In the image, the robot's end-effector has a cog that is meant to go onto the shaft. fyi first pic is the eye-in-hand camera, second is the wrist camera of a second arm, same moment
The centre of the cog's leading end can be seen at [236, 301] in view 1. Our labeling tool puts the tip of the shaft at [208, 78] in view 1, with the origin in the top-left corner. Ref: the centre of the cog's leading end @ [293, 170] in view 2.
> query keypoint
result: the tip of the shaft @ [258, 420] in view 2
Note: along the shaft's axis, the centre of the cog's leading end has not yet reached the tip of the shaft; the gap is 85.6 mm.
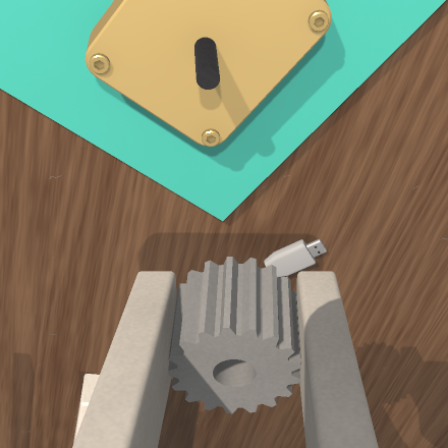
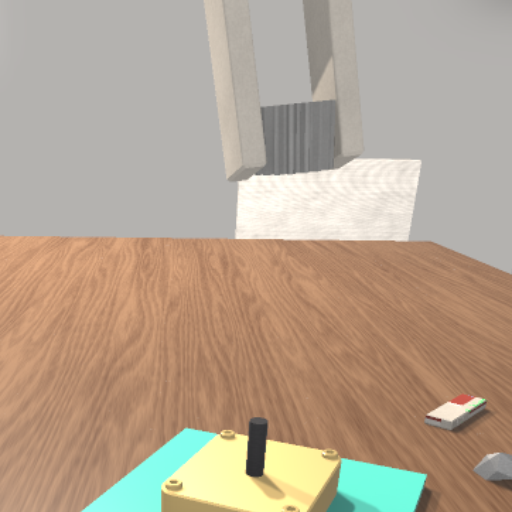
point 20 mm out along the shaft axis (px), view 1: [211, 112]
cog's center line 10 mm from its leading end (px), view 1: [235, 339]
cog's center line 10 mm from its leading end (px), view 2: [293, 134]
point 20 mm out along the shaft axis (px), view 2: [262, 369]
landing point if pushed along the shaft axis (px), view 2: [270, 426]
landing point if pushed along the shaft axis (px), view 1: [215, 98]

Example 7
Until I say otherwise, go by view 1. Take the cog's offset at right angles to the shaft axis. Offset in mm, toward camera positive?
-7 mm

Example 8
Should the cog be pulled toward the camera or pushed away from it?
pulled
